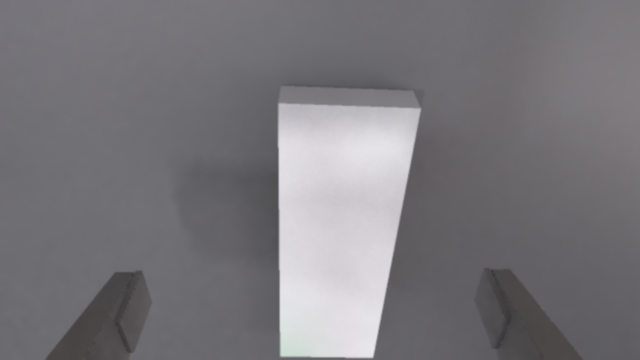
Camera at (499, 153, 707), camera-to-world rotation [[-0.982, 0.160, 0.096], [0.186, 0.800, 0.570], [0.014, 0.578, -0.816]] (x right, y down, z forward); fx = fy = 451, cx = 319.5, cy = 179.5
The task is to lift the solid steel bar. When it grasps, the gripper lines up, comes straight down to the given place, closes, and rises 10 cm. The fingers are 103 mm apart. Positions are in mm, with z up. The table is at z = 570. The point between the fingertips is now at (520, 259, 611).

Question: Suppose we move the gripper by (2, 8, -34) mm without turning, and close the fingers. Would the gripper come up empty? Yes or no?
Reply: No
